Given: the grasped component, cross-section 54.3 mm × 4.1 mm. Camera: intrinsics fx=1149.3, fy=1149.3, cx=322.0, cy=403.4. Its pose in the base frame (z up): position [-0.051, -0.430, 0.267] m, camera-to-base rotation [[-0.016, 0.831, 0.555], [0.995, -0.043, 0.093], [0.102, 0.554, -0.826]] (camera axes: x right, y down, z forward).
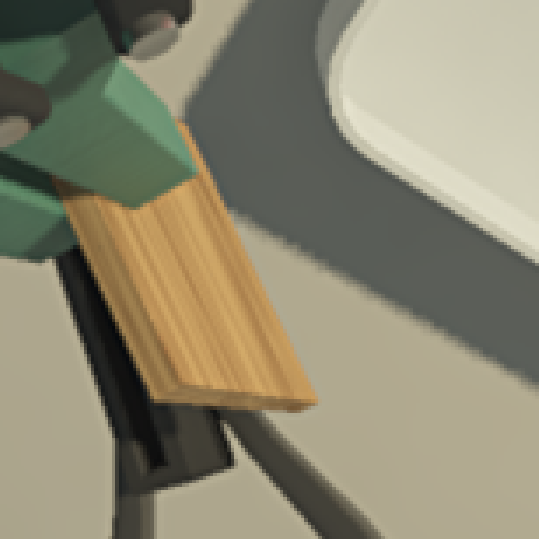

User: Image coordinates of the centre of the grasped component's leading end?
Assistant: [242, 267]
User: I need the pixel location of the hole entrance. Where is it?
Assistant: [109, 331]
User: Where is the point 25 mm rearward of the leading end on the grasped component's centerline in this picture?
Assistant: [194, 243]
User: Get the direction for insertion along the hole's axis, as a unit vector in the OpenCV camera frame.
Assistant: [0.21, -0.01, 0.98]
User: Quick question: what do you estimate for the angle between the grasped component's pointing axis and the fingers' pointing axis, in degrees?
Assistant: 1.8
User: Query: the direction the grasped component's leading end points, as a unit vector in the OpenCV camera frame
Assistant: [0.22, 0.03, 0.98]
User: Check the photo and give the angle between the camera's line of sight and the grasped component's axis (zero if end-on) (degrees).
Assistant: 18.6
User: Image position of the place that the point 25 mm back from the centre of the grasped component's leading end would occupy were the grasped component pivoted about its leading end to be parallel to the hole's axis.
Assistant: [196, 250]
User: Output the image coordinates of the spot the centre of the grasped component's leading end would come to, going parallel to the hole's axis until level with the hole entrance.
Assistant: [261, 274]
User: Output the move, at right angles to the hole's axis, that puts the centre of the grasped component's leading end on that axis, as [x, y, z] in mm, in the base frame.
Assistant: [12.2, -28.7, -2.5]
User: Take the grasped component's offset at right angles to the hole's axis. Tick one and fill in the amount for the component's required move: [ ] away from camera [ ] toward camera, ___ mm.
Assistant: Away from camera, 26.6 mm
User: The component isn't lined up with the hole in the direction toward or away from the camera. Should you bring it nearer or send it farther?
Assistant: Farther
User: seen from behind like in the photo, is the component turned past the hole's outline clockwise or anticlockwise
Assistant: anticlockwise
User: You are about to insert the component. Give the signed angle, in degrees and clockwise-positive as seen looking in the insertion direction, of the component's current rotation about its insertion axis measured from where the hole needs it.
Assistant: -7.1°
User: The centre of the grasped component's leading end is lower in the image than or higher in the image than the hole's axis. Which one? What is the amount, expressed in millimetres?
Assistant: 16.6 mm higher
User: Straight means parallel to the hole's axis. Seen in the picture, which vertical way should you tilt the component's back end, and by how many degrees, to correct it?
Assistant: Down, 2.1°
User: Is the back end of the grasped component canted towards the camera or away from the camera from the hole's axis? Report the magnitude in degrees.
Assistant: 1.3 deg away
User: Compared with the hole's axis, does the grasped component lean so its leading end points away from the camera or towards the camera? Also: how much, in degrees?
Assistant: 1.3 deg towards
